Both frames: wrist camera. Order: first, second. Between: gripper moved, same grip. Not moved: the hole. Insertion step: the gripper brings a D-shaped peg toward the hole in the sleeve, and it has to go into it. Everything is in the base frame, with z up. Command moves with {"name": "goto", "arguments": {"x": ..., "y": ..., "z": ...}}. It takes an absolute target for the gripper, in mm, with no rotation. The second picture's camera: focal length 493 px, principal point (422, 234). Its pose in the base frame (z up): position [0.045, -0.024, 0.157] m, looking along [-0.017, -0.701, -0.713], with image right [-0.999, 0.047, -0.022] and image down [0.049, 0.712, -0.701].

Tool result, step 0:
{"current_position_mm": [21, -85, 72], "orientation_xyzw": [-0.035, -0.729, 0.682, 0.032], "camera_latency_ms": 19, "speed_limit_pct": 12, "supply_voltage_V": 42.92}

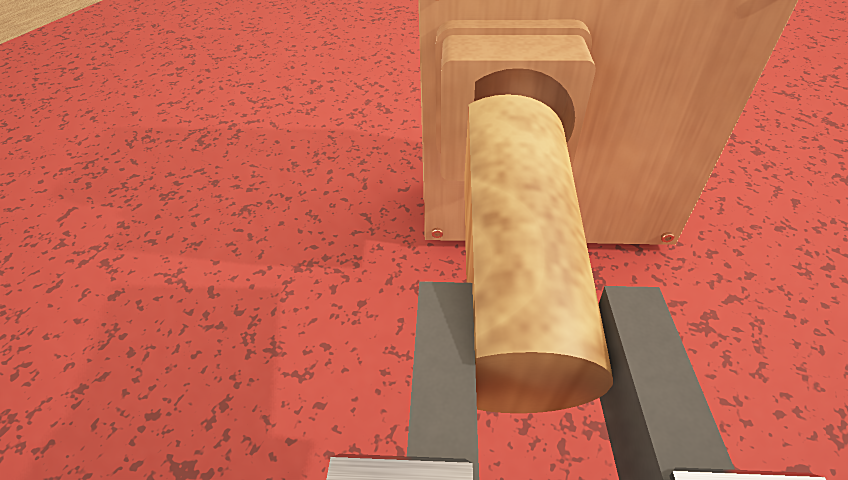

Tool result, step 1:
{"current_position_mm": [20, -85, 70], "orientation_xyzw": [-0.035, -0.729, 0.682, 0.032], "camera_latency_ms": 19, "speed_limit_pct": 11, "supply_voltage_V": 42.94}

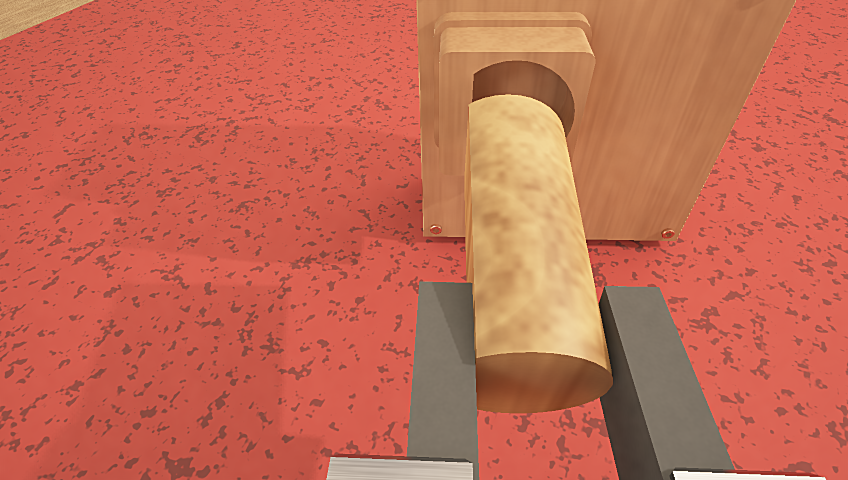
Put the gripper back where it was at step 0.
{"name": "goto", "arguments": {"x": 21, "y": -85, "z": 72}}
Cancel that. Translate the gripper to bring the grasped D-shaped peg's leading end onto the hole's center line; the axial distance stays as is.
{"name": "goto", "arguments": {"x": 17, "y": -85, "z": 69}}
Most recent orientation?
[-0.035, -0.729, 0.682, 0.032]
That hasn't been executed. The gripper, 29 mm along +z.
{"name": "goto", "arguments": {"x": 20, "y": -85, "z": 99}}
